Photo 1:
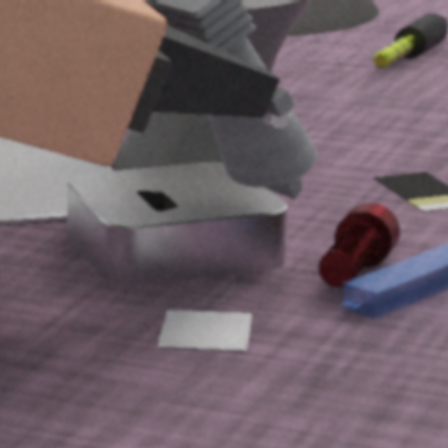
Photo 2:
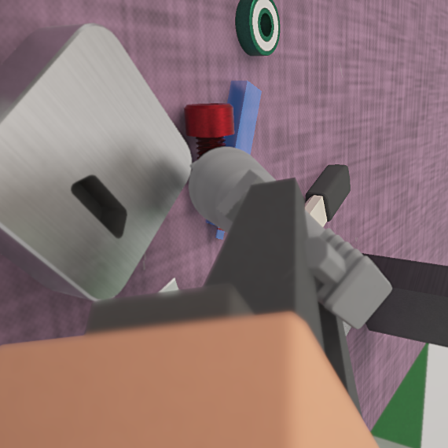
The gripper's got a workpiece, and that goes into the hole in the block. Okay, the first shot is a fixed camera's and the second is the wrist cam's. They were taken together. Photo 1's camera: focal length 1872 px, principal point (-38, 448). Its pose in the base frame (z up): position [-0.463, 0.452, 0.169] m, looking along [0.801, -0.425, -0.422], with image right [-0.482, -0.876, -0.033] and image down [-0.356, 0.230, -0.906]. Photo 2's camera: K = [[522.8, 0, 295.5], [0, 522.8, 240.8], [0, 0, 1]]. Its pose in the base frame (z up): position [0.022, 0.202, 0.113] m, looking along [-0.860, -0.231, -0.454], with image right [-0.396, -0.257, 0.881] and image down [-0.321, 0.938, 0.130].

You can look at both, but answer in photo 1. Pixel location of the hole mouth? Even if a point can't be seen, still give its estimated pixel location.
(158, 200)
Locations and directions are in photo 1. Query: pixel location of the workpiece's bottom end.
(282, 187)
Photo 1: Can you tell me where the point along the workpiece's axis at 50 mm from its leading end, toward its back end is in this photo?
(209, 26)
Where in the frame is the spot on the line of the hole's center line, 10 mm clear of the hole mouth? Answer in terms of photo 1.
(158, 164)
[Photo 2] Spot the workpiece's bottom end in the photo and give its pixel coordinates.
(211, 173)
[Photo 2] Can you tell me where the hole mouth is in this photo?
(103, 204)
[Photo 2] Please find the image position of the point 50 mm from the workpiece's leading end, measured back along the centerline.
(333, 273)
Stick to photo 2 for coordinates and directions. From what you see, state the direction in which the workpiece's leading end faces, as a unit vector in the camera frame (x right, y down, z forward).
[-0.65, -0.53, 0.55]
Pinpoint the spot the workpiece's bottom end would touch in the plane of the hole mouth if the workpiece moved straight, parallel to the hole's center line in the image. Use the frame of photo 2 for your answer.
(193, 172)
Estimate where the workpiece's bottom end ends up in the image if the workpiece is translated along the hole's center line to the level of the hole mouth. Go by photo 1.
(281, 211)
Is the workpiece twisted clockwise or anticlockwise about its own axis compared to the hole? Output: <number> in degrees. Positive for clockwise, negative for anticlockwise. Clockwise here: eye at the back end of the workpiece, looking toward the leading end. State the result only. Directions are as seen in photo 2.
-14
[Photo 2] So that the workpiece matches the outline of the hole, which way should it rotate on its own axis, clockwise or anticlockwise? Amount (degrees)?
clockwise, 14°
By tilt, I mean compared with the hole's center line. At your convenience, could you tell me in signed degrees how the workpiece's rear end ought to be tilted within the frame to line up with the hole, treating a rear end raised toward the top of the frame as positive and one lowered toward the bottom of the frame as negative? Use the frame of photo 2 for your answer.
+24°
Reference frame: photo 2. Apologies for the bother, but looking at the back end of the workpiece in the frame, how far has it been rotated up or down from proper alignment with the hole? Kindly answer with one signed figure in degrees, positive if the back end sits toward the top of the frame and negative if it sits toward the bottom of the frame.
-24°
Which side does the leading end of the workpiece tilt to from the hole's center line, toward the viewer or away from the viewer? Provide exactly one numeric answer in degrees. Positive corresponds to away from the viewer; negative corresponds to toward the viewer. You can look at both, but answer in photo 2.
13
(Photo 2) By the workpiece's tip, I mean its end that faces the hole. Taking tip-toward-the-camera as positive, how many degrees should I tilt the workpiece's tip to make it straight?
13 degrees
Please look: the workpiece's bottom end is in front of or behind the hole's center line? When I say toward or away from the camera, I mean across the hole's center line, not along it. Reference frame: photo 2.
behind
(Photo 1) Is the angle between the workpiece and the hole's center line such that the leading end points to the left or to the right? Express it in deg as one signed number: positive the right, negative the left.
23
